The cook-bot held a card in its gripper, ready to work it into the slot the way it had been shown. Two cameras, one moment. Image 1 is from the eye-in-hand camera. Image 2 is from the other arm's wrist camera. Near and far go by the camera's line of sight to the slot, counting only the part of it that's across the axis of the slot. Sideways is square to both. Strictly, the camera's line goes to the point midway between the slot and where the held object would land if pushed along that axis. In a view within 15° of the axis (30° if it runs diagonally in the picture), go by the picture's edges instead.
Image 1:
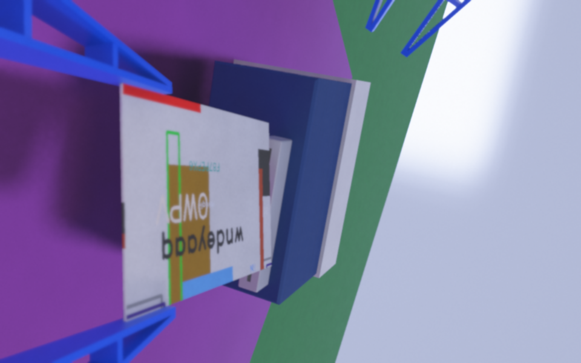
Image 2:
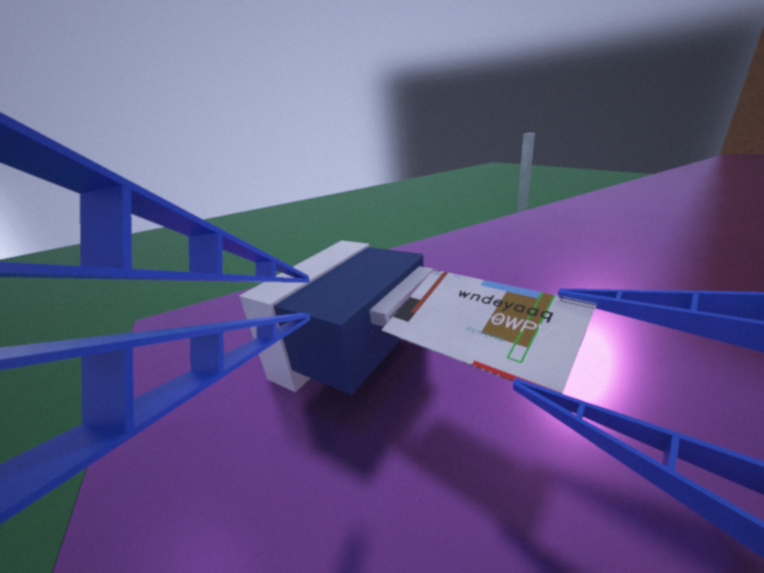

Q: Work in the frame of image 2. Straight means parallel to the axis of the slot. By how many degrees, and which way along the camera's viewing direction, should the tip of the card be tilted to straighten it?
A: 7° toward the camera

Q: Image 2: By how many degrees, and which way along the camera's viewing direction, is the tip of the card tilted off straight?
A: 7° away from the camera

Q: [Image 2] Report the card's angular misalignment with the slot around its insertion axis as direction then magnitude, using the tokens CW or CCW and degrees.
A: CCW 14

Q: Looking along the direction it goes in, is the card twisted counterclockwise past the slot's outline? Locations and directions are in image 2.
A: Yes.

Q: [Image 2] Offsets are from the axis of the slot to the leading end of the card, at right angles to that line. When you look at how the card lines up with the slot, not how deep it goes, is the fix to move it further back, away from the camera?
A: Yes

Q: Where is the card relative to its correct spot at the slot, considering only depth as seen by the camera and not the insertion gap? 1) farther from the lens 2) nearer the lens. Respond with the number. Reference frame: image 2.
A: 2

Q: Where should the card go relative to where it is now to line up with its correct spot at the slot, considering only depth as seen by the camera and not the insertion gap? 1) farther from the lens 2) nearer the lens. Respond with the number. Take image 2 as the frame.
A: 1

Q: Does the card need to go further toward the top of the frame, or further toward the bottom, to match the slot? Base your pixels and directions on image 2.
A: Further toward the top

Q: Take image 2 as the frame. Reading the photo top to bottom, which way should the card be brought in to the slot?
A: Toward the top

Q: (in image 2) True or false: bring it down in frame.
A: False

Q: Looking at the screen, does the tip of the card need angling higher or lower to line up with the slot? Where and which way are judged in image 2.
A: Lower

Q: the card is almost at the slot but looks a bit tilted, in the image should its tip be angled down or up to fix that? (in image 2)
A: its tip should be angled down.
